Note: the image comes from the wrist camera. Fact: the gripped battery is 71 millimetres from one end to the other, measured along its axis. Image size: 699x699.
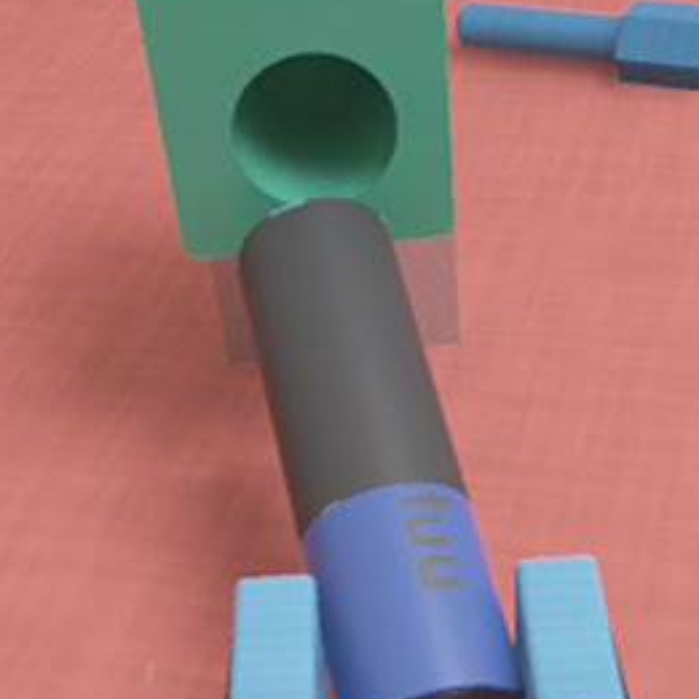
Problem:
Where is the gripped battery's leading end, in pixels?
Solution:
(312, 251)
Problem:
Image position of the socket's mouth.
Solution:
(314, 132)
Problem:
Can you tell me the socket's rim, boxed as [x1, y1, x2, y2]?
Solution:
[231, 52, 398, 206]
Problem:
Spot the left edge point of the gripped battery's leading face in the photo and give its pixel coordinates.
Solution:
(235, 263)
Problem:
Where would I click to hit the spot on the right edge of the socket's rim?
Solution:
(398, 132)
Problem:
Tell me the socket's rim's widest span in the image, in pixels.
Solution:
167 px
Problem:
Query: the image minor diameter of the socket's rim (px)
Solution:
153 px
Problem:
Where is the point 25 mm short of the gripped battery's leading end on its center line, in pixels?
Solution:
(352, 401)
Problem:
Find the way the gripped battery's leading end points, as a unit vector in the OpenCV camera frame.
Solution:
[-0.19, -0.85, 0.49]
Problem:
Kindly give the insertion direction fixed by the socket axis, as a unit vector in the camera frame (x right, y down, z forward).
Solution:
[0.01, -0.69, 0.72]
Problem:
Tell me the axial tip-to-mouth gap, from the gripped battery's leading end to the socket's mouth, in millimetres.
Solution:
4.6 mm
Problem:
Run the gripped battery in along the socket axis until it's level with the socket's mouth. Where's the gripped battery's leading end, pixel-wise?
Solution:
(312, 232)
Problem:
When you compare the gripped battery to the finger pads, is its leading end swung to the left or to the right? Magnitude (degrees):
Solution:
left, 9.9 deg
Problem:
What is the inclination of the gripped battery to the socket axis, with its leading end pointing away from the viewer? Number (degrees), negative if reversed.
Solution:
-16.6
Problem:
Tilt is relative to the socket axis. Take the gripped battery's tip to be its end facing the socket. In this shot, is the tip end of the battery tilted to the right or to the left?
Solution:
It's tilted to the left.
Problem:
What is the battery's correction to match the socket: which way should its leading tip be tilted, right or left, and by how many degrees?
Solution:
Right, 11.5 degrees
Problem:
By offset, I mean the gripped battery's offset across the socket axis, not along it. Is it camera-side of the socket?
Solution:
No.
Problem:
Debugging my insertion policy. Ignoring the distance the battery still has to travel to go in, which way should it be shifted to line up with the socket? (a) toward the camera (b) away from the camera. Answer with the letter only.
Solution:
a
